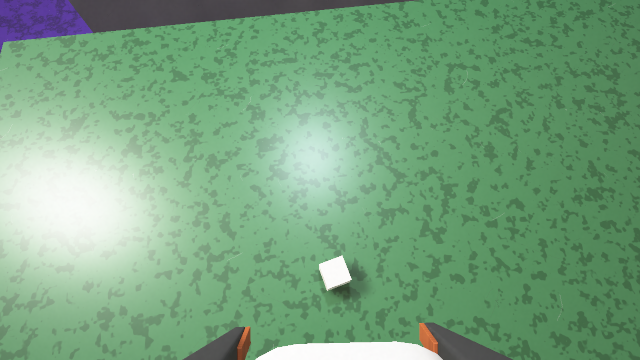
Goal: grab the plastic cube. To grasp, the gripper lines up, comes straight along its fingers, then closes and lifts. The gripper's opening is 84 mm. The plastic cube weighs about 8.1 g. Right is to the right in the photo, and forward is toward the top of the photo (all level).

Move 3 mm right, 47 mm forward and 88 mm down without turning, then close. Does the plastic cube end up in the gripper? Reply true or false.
false

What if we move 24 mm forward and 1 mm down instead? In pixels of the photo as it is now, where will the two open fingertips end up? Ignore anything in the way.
(254, 285) and (413, 282)

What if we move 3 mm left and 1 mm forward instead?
(244, 332) and (411, 328)

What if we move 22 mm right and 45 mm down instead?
(299, 332) and (433, 329)

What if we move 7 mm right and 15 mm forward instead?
(267, 301) and (429, 298)

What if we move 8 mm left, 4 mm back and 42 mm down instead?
(250, 339) and (387, 336)

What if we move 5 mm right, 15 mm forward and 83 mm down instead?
(279, 308) and (391, 305)
